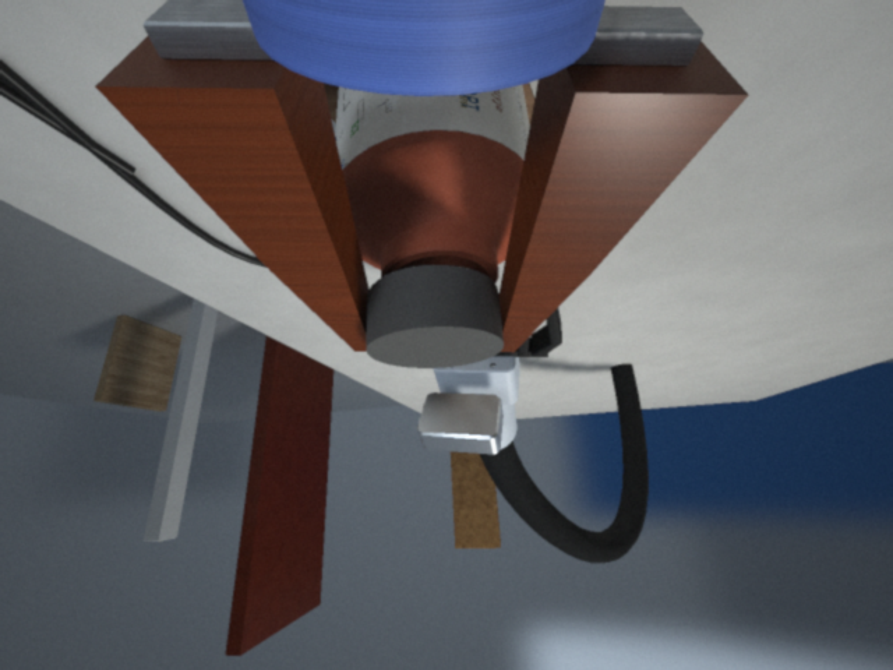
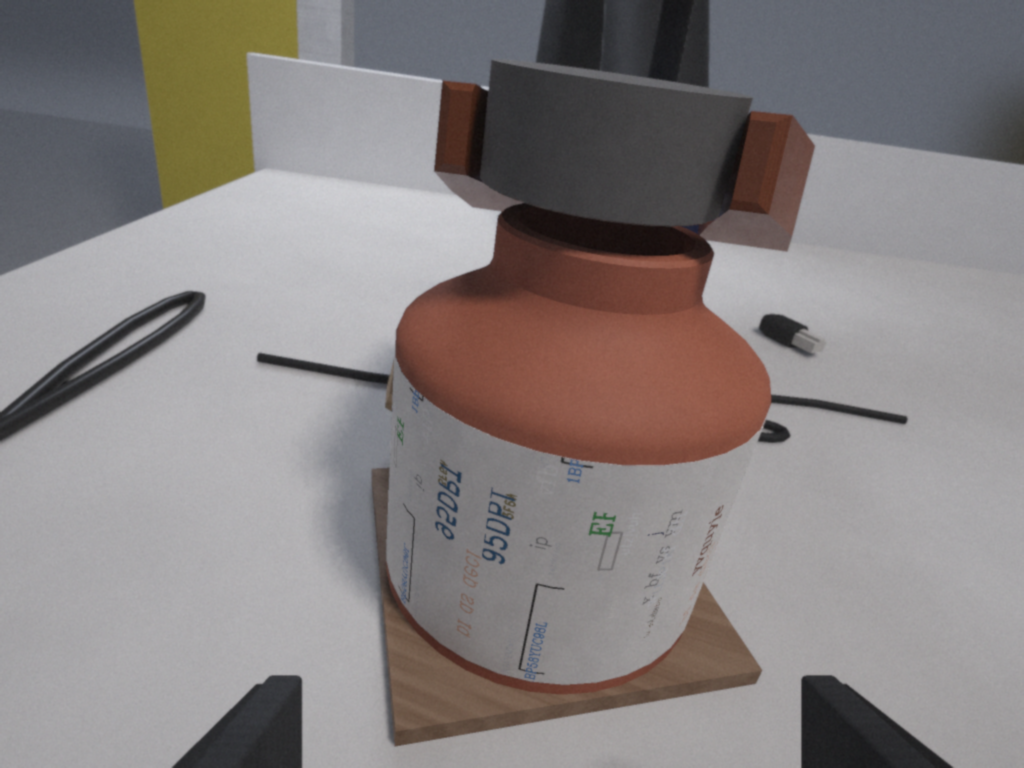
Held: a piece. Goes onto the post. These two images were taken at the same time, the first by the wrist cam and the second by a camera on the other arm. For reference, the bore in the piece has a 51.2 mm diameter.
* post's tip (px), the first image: (440, 282)
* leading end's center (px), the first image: (433, 297)
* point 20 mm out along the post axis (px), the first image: (442, 325)
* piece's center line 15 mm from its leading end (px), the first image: (434, 331)
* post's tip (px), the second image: (605, 227)
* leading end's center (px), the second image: (598, 191)
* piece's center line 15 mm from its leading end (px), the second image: (611, 120)
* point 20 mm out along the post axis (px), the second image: (624, 135)
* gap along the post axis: 7.5 mm
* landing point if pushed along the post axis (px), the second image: (592, 224)
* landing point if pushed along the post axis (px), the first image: (432, 281)
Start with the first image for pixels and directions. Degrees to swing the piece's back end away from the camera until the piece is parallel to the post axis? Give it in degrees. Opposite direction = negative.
-1.0
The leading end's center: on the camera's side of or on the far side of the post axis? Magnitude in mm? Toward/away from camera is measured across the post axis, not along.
0.6 mm to the camera's side
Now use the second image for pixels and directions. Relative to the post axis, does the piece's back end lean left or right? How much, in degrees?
0.1 deg left
